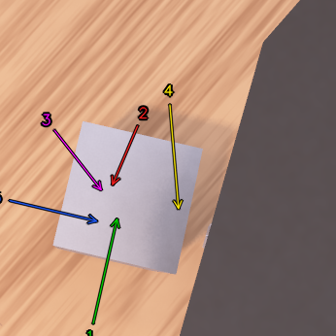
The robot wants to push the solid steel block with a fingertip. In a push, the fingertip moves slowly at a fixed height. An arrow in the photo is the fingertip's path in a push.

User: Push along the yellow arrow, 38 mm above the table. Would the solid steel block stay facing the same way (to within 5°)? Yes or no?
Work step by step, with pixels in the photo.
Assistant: The push goes from [169, 104] to [178, 208].
In the photo, it goes mostly down.
The center of mass is at [121, 205]. Projected to the push's height, it's at [124, 201].
The push's line passes right of the center of mass.
Pushing down, right of the center of mass, turns it clockwise.
Answer: No
